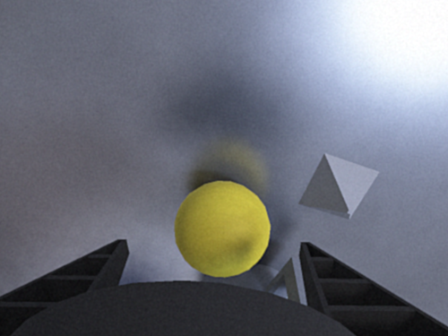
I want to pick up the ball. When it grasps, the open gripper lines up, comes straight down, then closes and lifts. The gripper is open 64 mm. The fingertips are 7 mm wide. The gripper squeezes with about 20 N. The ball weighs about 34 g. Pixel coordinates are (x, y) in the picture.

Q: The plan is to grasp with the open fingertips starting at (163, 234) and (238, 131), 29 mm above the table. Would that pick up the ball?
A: No
